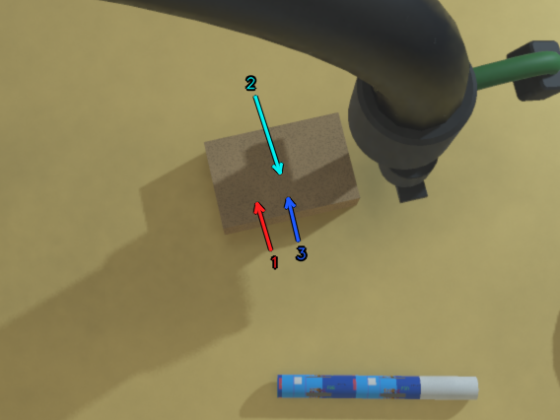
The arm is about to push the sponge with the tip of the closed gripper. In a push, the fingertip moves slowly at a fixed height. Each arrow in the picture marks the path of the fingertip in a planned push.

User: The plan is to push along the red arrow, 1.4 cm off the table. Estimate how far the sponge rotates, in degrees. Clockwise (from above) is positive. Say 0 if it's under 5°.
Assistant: 15
